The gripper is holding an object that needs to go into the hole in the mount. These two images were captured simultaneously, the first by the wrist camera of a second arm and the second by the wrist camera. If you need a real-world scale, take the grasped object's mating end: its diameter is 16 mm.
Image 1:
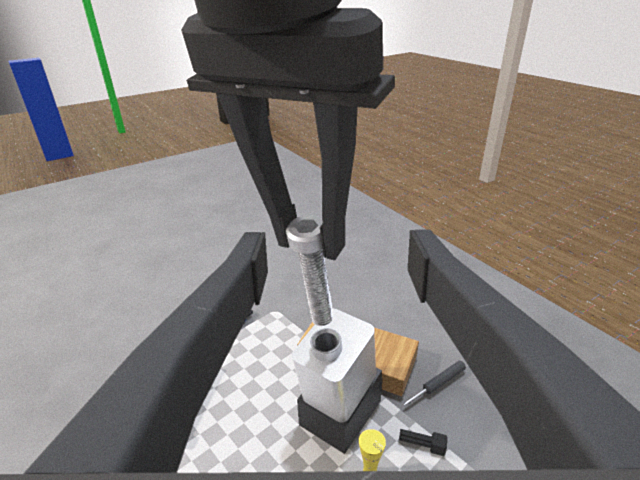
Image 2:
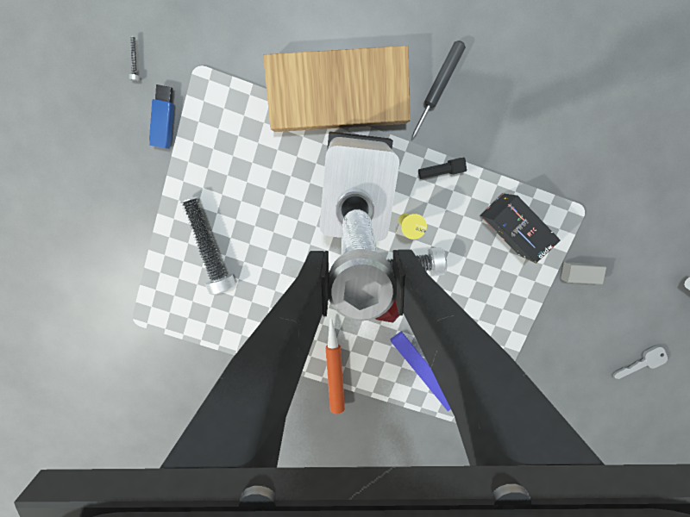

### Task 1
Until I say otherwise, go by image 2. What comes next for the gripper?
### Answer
It's lined up and straight, so slide it straight in.
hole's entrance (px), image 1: (325, 340)
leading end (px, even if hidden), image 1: (322, 318)
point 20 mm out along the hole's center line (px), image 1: (322, 323)
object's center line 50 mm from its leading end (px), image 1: (313, 267)
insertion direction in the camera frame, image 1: [0.11, 0.76, 0.64]
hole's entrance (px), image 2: (355, 210)
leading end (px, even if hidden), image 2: (356, 223)
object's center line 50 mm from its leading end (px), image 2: (359, 256)
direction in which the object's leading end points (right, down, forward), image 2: [0.01, -0.37, 0.93]
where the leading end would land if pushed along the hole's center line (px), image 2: (355, 210)
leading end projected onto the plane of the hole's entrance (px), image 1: (326, 340)

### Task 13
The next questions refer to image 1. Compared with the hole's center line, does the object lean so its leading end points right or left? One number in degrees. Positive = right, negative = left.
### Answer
0

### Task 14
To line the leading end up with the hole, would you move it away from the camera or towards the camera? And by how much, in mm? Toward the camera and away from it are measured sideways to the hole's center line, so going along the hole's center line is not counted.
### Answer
0 mm
